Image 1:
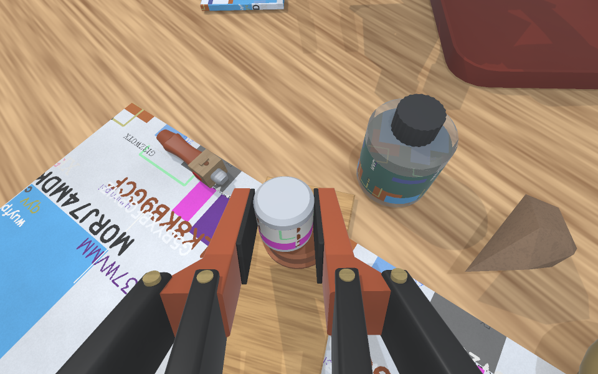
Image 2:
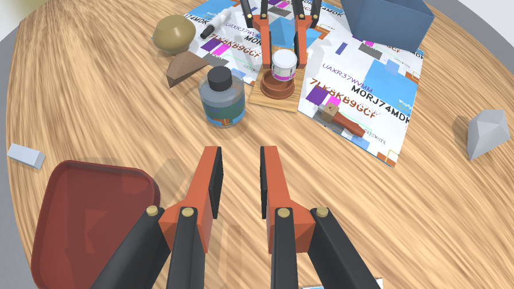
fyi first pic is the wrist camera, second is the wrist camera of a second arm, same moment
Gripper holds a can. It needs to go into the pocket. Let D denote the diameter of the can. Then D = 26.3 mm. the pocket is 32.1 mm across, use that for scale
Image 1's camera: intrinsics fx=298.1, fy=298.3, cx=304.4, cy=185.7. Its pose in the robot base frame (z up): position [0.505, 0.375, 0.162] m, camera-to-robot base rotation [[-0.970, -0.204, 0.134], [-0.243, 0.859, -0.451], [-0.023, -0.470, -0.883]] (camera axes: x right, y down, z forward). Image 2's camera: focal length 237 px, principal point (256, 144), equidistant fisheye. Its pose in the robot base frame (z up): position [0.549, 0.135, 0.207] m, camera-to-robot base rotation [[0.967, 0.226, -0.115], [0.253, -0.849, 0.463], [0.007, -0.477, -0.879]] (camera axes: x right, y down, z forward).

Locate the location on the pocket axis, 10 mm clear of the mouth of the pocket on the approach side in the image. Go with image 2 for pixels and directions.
(278, 72)

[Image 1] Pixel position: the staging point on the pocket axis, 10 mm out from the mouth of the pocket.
(296, 217)

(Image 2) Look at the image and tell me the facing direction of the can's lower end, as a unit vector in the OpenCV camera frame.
[0.03, 0.32, 0.95]

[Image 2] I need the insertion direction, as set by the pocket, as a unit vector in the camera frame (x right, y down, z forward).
[-0.01, 0.48, 0.88]

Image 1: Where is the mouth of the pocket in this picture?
(297, 224)

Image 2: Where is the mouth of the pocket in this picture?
(278, 79)

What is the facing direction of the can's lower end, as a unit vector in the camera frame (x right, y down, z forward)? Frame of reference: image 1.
[-0.01, 0.61, 0.79]

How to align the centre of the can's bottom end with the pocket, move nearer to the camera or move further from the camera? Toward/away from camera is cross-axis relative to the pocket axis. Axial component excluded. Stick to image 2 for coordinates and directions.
Nearer

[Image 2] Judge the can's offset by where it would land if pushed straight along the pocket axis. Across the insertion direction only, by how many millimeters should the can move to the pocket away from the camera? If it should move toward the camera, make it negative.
-5 mm

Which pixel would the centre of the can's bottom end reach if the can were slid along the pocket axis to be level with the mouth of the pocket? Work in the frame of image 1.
(286, 233)

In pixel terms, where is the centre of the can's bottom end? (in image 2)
(283, 72)

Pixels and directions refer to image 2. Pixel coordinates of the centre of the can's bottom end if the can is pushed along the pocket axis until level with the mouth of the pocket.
(282, 76)

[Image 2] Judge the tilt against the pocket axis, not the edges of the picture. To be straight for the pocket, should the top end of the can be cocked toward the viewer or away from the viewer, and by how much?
Away from the viewer, 9.9°

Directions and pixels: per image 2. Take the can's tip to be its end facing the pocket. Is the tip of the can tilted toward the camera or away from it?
away

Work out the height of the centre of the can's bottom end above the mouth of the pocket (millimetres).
6

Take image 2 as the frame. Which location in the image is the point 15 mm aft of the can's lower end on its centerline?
(284, 64)

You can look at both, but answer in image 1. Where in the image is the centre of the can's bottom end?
(286, 229)
